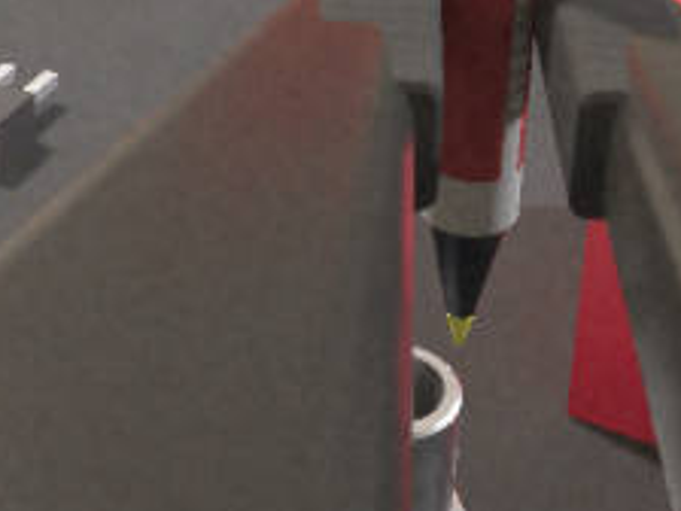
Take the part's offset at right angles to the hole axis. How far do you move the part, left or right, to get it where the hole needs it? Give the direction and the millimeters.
5.8 mm left
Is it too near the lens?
No
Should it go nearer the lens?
Yes
